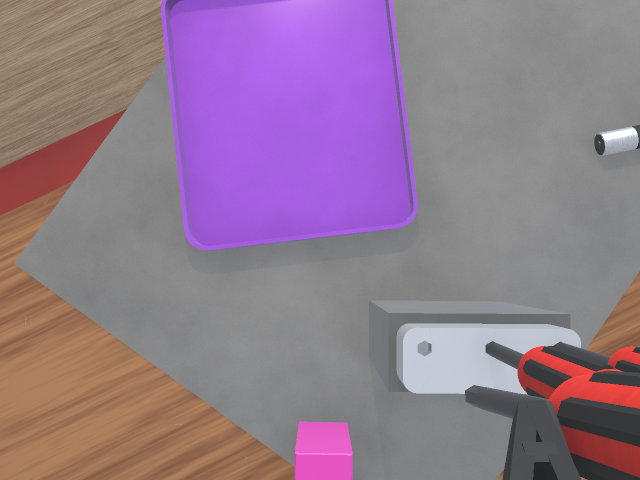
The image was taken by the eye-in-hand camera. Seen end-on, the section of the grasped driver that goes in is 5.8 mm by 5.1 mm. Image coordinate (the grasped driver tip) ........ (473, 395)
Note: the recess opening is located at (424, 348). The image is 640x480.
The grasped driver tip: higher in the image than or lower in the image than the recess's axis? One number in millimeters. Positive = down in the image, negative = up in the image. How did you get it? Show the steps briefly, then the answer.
Leading end at (473, 395), recess at (424, 348)
Gap along the axis ≈ 85.4 mm
Pushed straight in, it lands at (423, 353)
Its miss has a component of 5.3 px down in the image
Scale that way ≈ 2.46 px/mm
Offset = 5.3 / 2.46 = 2.2 mm
Answer: +2.2

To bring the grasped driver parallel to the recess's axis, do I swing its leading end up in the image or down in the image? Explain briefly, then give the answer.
Leading end at (473, 395)
50 mm back along its center line: (551, 415)
If it were straight, that would be at (536, 447)
The difference has a component of 31.9 px up in the image
At about 5.19 px/mm, that's 31.9 / 5.19 = 6.1 mm
Its back end leans asin(6.1 / 50) = 7° that way, so its leading end points down in the image
Answer: Up

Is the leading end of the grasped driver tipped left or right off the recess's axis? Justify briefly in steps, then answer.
Leading end at (473, 395)
50 mm back along its center line: (551, 415)
If it were straight, that would be at (536, 447)
The difference has a component of 15.9 px right
At about 5.12 px/mm, that's 15.9 / 5.12 = 3.1 mm
Its back end leans asin(3.1 / 50) = 4° that way, so its leading end points left
Answer: Left

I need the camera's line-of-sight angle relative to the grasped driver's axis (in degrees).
17 deg

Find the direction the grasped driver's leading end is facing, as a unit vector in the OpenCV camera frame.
[-0.06, 0.17, 0.98]

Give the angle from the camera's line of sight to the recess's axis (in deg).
12 deg

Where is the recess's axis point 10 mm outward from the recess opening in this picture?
(428, 351)
